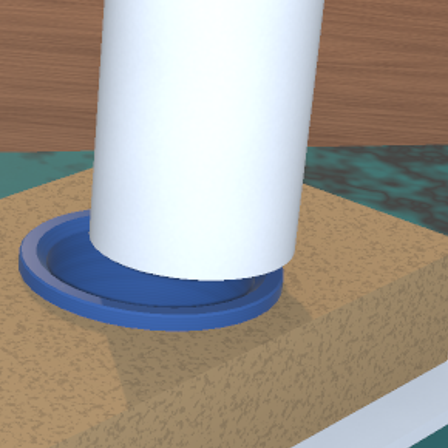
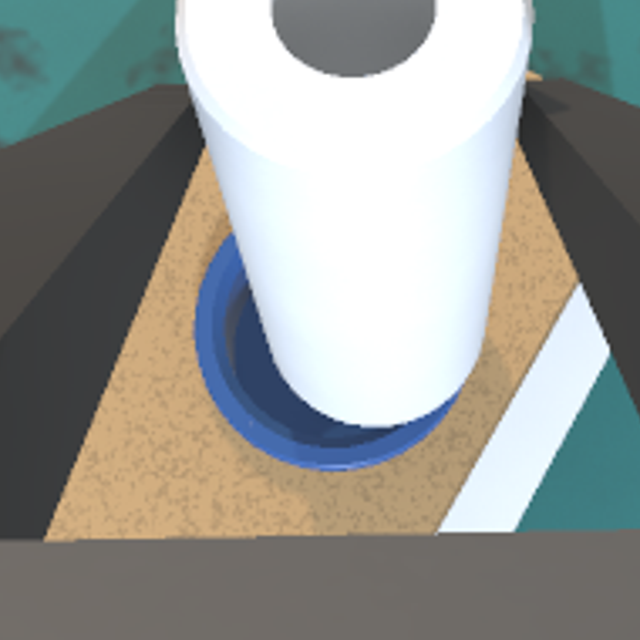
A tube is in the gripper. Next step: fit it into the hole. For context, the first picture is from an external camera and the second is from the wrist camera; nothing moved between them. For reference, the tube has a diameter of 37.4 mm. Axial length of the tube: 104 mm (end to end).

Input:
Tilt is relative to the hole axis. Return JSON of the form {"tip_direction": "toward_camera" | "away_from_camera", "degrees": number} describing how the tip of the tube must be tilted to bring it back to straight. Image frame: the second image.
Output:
{"tip_direction": "away_from_camera", "degrees": 1.5}

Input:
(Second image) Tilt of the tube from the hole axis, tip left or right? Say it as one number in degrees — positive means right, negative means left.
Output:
+1.4

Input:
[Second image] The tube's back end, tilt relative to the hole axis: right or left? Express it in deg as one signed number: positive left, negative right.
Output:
+1.4

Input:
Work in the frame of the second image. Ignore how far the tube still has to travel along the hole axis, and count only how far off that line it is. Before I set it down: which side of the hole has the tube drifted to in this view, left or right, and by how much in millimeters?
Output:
Right, 6.9 millimeters

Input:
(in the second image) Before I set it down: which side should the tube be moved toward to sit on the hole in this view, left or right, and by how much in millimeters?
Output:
Left, 6.9 millimeters
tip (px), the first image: (191, 240)
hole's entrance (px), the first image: (151, 257)
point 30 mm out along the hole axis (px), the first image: (168, 102)
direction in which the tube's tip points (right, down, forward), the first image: [-0.04, 0.90, 0.43]
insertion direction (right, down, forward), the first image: [-0.06, 0.89, 0.45]
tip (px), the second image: (375, 311)
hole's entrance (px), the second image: (335, 317)
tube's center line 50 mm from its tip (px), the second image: (367, 199)
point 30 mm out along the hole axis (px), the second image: (330, 262)
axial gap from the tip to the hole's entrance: 4.6 mm
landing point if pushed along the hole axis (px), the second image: (375, 319)
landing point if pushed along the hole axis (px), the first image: (188, 263)

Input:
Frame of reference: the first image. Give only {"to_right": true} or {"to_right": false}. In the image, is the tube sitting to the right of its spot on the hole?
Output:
{"to_right": true}

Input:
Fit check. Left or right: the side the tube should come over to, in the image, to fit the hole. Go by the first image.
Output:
Left
